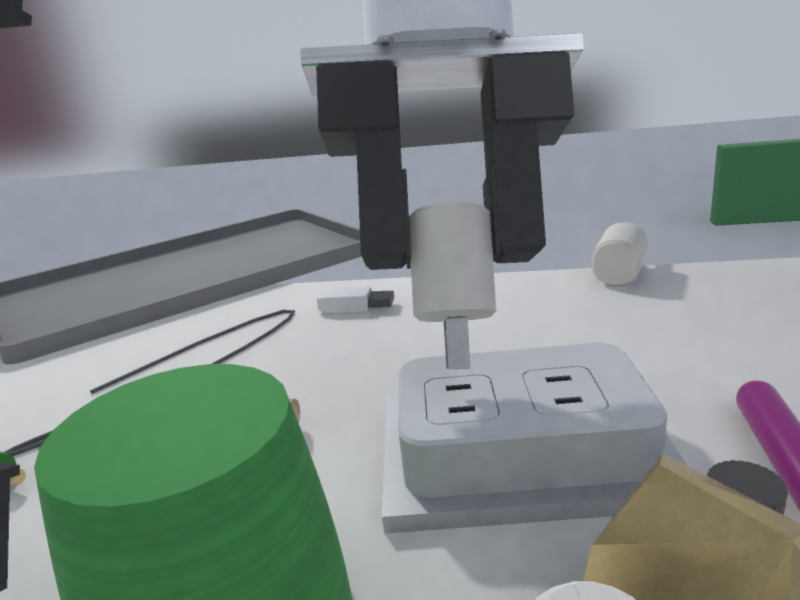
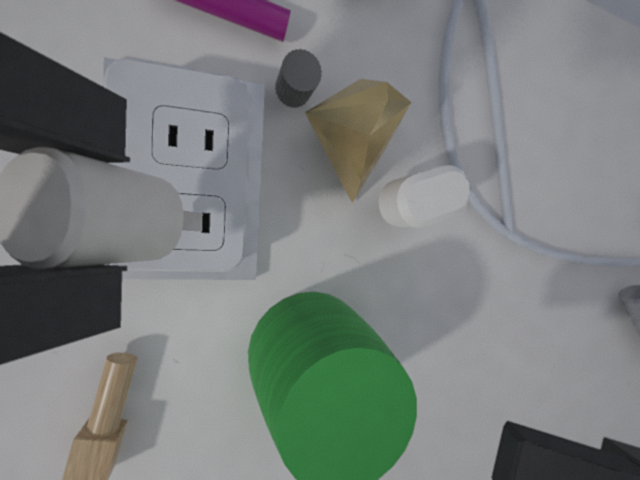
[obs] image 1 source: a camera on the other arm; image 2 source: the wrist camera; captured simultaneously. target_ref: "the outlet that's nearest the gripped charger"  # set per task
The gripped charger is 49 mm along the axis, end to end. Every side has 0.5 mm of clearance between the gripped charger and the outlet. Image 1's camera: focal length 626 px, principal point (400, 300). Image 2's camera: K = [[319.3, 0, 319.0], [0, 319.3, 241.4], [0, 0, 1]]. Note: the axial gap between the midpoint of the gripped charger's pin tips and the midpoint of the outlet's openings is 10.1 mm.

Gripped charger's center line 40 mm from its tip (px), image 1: (450, 238)
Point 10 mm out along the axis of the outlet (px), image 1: (458, 369)
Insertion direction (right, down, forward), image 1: [0.10, 0.92, 0.39]
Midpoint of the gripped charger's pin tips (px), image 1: (457, 369)
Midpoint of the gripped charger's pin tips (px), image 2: (184, 222)
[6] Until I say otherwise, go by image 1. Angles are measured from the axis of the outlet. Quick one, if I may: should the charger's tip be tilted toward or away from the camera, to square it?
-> Away
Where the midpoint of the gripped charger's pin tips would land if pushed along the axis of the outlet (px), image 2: (188, 222)
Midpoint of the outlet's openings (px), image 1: (460, 397)
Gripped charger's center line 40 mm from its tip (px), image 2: (72, 211)
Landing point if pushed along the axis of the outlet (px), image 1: (460, 397)
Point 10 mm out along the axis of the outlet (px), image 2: (184, 222)
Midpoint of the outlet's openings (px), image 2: (188, 222)
